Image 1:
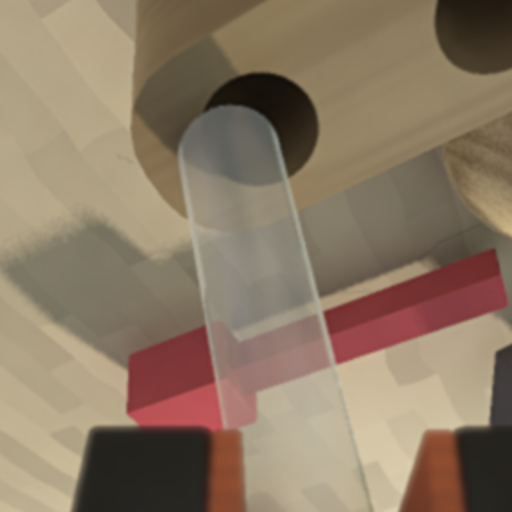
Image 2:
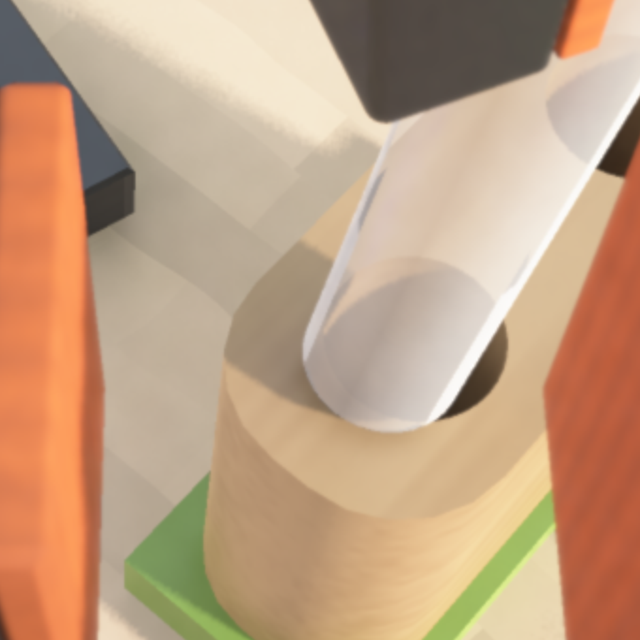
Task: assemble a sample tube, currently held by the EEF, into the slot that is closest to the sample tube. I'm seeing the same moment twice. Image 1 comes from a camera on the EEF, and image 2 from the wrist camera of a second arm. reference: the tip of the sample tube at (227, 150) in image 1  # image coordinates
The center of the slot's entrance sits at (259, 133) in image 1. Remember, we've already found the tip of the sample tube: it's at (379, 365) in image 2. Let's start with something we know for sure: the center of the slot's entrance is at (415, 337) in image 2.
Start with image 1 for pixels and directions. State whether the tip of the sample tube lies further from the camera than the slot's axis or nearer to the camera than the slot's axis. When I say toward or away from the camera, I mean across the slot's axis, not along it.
further

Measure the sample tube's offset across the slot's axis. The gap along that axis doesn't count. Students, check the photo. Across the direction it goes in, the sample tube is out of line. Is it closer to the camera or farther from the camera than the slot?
Farther

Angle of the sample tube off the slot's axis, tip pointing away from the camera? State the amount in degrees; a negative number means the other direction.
0

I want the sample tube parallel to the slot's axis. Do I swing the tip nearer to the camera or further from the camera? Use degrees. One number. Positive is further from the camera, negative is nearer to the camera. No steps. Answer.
0

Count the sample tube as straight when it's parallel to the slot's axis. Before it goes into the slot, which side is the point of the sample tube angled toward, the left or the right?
It's angled toward the left.

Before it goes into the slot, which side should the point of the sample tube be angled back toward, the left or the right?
It should be angled back toward the right.

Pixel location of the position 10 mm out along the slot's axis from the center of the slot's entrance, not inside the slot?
(262, 188)

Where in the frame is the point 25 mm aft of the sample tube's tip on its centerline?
(259, 299)

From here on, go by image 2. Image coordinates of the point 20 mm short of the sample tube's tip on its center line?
(448, 228)

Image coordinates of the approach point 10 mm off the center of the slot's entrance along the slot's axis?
(435, 276)

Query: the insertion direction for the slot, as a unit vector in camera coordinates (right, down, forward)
[-0.04, 0.41, 0.91]

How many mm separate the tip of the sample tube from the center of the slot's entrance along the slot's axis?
0.8 mm

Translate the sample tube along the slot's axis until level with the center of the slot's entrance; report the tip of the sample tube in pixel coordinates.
(377, 370)

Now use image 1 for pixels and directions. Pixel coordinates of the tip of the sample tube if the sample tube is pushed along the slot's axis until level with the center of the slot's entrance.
(227, 146)
